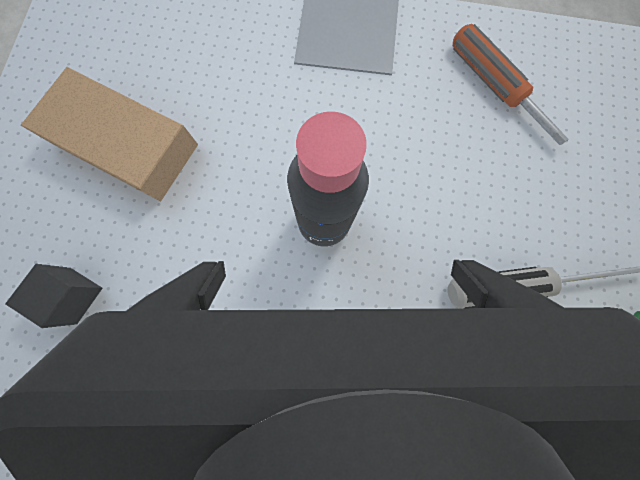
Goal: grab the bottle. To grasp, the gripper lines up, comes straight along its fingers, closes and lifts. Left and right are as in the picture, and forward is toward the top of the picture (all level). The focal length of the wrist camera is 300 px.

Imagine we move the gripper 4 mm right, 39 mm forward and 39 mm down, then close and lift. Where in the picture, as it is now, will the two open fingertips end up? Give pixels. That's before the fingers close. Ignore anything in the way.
(254, 210) and (425, 210)

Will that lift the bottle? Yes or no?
Yes

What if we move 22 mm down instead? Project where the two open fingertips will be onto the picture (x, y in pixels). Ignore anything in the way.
(237, 272) and (433, 271)

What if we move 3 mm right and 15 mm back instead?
(229, 301) and (460, 299)

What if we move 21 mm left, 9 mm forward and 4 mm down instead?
(184, 250) and (403, 249)

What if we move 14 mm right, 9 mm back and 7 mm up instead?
(250, 287) and (492, 285)

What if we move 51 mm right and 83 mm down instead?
(329, 279) and (471, 278)

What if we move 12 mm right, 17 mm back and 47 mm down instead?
(266, 304) and (439, 303)

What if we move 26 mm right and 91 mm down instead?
(295, 279) and (432, 279)

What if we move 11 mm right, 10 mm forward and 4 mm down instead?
(252, 248) and (469, 247)
